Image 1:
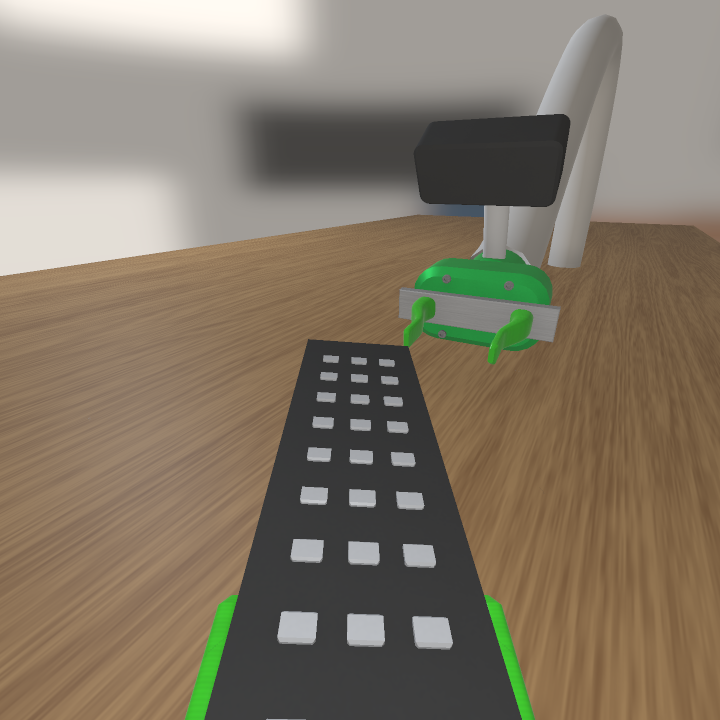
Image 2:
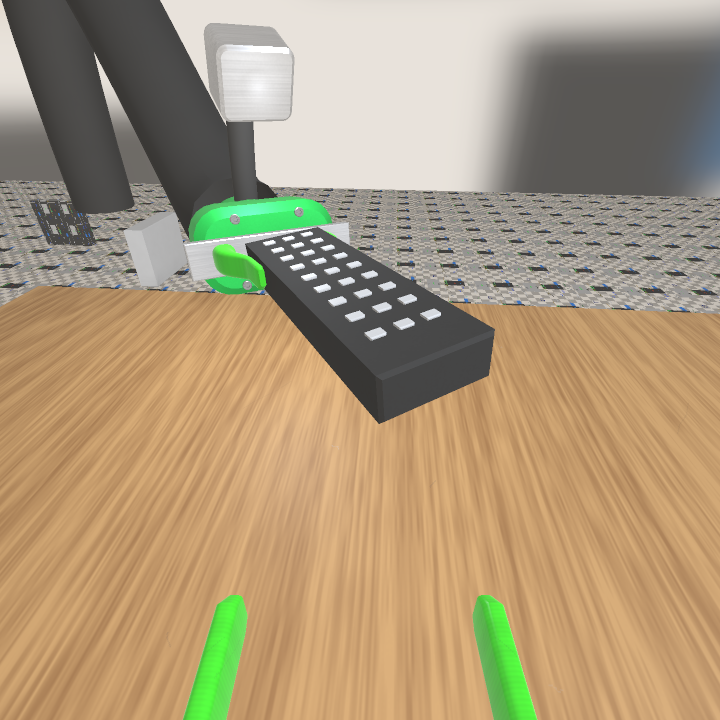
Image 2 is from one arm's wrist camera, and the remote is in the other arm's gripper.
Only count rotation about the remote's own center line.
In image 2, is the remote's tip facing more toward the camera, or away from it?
toward

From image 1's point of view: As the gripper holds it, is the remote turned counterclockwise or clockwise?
clockwise

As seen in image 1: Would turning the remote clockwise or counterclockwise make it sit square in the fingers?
counterclockwise
